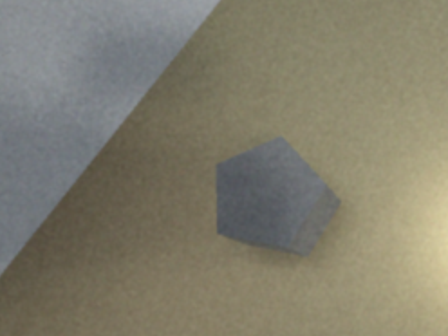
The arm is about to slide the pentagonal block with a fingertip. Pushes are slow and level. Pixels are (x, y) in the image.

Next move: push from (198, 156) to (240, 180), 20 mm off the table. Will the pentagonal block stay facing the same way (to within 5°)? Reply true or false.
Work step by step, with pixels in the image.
In the image, it goes mostly right.
The center of mass is at (277, 200).
The push's line passes through the center of mass.
Pushing right, through the center of mass, slides it with almost no turn.
Answer: true
